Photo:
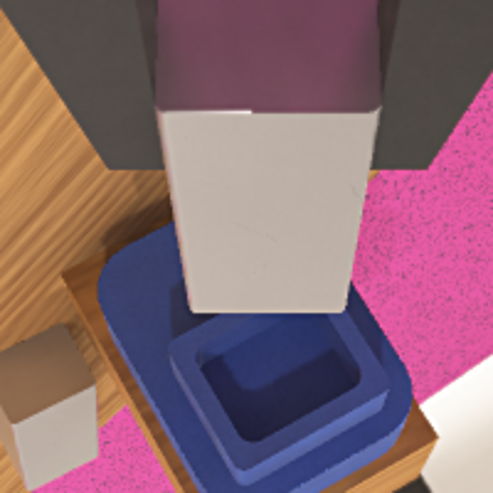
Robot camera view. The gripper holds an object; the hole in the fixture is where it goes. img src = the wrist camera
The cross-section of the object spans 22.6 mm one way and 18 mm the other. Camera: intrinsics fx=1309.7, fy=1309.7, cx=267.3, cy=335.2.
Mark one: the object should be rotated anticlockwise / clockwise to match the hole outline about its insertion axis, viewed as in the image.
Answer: anticlockwise
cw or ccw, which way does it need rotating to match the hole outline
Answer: ccw
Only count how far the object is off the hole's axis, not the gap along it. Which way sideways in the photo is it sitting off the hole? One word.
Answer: left
